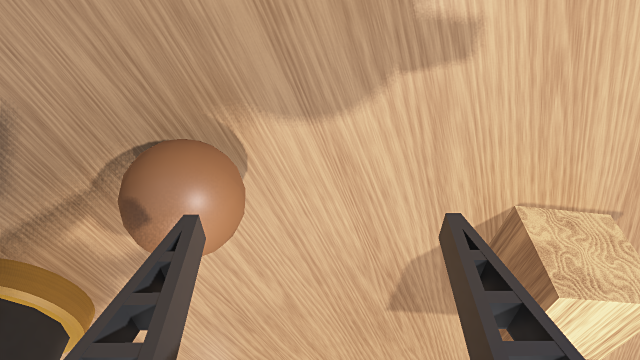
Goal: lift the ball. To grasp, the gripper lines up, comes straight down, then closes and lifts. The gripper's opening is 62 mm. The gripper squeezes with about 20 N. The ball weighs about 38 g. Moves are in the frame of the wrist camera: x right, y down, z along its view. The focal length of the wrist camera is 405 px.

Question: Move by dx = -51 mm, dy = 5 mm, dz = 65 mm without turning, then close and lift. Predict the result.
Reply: It's held firmly, and lifts cleanly.

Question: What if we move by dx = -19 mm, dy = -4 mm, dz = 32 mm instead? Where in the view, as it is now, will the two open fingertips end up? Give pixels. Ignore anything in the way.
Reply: [173, 204] and [357, 203]
